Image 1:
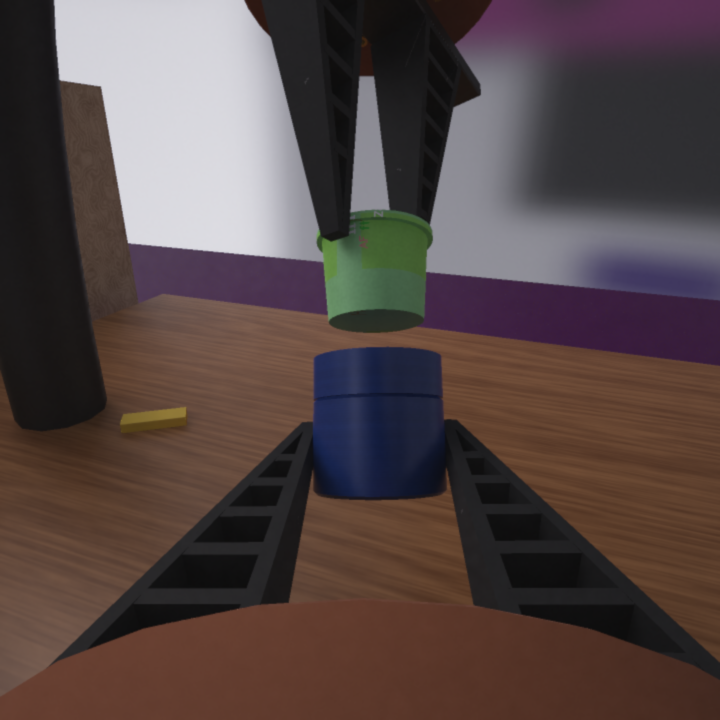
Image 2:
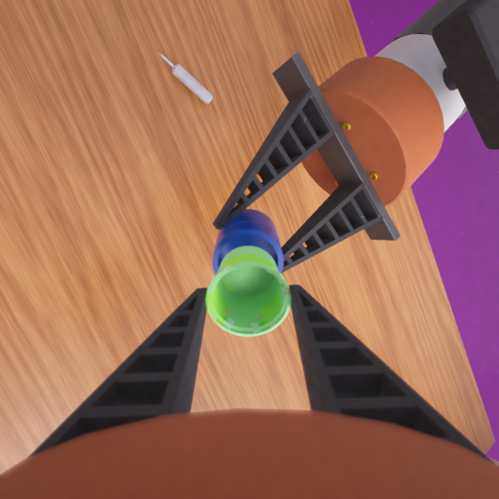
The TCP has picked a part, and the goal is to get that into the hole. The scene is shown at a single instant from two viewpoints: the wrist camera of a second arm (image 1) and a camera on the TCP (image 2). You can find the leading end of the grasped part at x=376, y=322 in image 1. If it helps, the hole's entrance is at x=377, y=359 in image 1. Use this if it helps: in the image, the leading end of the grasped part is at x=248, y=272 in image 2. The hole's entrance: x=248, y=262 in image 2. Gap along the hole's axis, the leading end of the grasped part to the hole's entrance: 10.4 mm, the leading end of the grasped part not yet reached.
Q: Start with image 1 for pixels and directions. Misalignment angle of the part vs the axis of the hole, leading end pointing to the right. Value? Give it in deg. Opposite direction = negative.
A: 0

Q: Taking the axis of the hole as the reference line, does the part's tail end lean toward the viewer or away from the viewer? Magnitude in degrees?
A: 0°
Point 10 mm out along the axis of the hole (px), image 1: x=376, y=323
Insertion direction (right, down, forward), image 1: [0.02, 0.99, -0.17]
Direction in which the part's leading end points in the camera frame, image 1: [0.02, 0.99, -0.17]
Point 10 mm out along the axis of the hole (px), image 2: x=248, y=272
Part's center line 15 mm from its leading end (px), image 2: x=248, y=288
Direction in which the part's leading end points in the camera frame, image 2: [-0.01, -0.39, 0.92]
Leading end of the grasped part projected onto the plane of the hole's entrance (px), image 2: x=248, y=262
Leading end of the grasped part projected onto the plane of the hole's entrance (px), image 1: x=377, y=359
